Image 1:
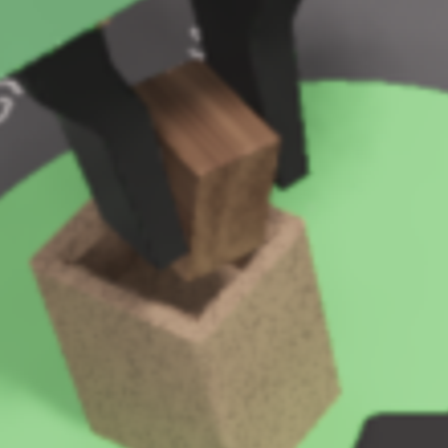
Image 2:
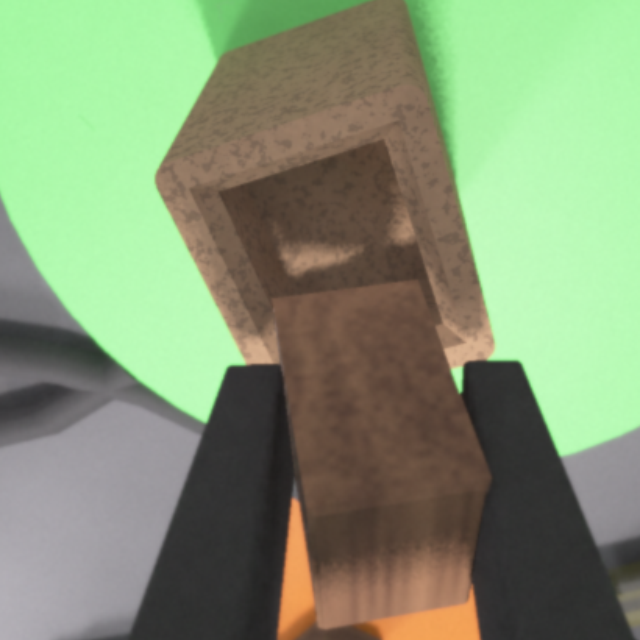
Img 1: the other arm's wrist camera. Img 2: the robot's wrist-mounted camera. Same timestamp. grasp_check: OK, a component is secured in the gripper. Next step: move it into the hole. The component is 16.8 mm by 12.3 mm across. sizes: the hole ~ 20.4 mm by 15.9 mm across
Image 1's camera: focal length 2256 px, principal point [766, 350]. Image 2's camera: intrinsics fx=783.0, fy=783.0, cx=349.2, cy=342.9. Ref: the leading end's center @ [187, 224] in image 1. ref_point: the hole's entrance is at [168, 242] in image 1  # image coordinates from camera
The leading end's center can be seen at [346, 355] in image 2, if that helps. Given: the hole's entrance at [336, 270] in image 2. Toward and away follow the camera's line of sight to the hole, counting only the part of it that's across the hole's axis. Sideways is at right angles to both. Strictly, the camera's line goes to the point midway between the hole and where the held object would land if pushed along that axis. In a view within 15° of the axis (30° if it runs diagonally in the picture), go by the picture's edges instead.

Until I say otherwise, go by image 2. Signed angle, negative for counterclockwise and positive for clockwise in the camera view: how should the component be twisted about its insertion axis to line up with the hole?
-17°
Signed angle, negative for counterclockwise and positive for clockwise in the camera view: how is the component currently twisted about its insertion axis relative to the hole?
17°
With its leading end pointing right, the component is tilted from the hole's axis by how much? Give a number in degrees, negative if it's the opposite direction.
-11
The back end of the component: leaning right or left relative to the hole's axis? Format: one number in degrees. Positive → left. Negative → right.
-11
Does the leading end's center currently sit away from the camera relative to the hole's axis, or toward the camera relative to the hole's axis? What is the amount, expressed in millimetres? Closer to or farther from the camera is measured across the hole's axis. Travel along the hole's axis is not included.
Away, 5.0 mm
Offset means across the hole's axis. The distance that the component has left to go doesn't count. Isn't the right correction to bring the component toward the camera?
Yes
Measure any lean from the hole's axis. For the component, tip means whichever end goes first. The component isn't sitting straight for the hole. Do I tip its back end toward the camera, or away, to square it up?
Toward
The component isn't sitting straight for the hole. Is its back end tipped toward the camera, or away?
Away
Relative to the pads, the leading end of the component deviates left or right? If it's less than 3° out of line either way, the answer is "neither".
Left
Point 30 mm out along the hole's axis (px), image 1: [122, 83]
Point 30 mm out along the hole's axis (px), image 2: [322, 503]
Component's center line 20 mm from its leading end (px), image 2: [393, 546]
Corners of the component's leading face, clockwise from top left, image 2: [277, 298], [410, 281], [404, 403], [290, 420]
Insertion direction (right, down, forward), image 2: [0.01, -0.57, 0.82]
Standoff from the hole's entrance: 6.9 mm
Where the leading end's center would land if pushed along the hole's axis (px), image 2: [347, 314]
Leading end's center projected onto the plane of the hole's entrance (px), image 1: [196, 258]
